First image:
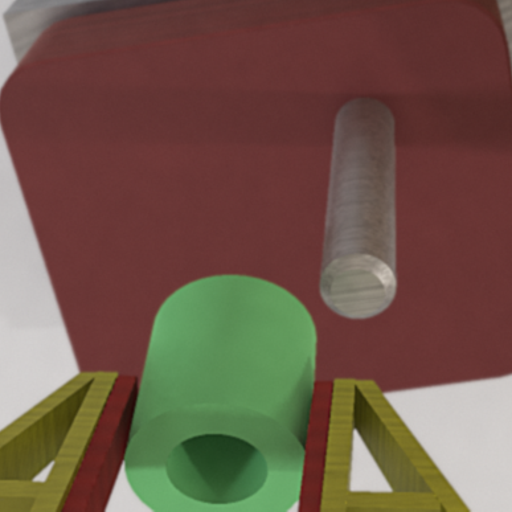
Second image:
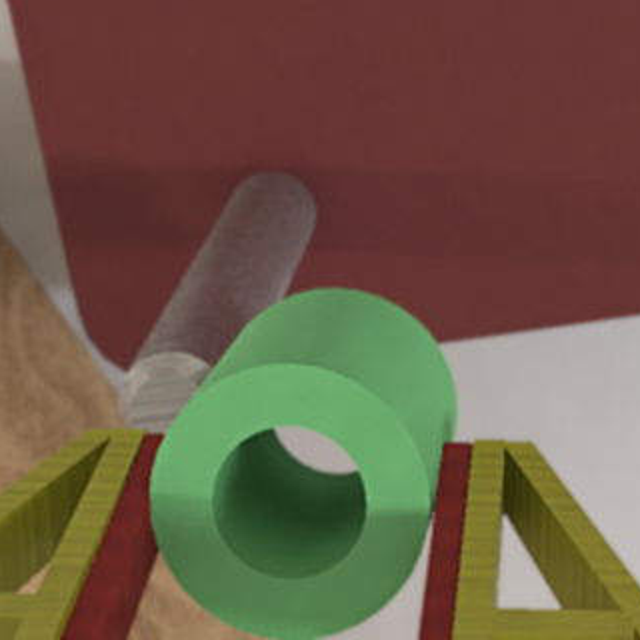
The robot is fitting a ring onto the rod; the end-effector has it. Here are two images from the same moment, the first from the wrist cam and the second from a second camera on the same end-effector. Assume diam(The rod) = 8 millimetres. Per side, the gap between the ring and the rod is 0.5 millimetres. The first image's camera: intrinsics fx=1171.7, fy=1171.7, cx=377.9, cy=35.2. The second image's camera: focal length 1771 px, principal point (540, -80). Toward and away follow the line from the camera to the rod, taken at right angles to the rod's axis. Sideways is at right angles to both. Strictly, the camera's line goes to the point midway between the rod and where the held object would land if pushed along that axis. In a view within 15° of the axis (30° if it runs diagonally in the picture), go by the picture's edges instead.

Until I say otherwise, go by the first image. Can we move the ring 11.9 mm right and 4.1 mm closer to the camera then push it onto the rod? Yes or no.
No. Swing the ring's tail end 2° left and 7° closer to the camera, pivoting on its leading end. Then make that move, and guide it straight on.
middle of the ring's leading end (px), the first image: (235, 335)
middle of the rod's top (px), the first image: (357, 292)
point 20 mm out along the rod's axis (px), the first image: (351, 423)
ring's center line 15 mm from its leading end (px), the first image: (219, 454)
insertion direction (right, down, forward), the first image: [0.01, -0.37, 0.93]
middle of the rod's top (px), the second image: (170, 412)
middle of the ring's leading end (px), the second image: (336, 407)
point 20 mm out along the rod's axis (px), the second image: (89, 569)
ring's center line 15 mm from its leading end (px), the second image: (294, 491)
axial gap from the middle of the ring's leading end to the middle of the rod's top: 3.9 mm
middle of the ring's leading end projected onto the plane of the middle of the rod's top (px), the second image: (345, 381)
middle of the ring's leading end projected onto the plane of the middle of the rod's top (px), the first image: (239, 312)
